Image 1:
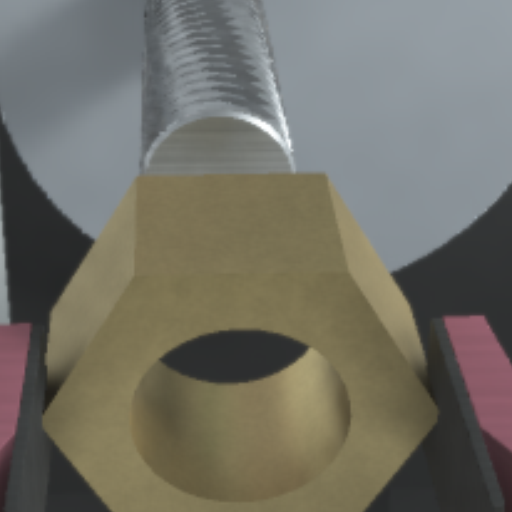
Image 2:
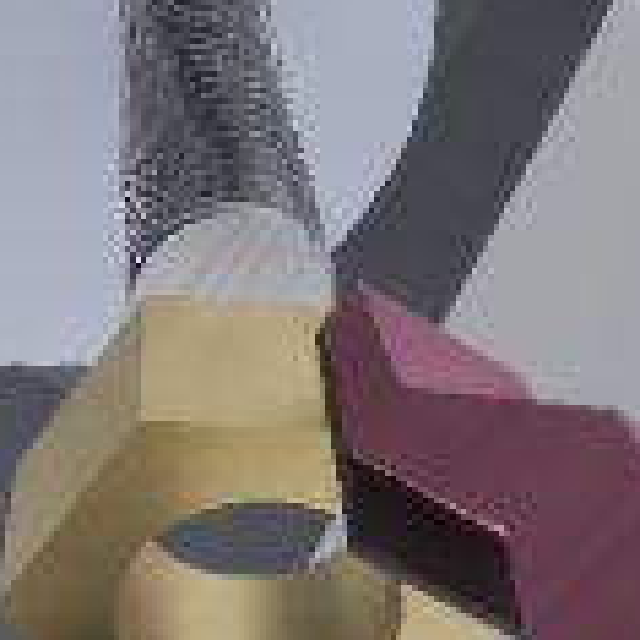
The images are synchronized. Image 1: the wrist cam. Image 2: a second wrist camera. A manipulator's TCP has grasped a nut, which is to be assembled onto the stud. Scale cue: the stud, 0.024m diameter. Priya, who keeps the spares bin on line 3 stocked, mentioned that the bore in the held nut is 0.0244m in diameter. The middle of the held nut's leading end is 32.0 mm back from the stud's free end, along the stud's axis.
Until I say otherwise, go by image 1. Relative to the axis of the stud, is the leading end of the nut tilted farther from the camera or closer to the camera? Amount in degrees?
3 degrees closer
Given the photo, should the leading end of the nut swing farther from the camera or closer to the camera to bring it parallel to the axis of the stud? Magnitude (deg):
3 degrees farther
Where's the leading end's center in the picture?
(230, 306)
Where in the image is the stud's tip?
(219, 182)
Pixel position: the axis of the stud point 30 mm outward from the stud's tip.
(229, 296)
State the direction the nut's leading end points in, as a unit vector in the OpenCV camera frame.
[0.00, -0.42, 0.91]
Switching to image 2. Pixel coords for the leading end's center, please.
(252, 477)
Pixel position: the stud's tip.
(231, 302)
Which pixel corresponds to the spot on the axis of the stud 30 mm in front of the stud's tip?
(252, 465)
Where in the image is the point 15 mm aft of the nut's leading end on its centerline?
(258, 576)
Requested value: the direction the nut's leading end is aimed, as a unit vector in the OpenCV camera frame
[0.02, -0.40, 0.92]
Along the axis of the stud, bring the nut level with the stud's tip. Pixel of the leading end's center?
(230, 302)
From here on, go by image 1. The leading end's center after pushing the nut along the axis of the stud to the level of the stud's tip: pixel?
(219, 183)
